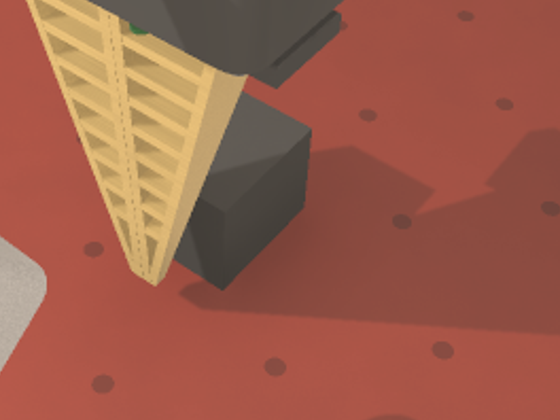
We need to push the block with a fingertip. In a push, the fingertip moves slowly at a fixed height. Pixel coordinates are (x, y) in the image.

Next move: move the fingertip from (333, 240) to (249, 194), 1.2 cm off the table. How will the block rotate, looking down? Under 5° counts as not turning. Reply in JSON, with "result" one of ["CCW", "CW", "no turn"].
{"result": "CCW"}
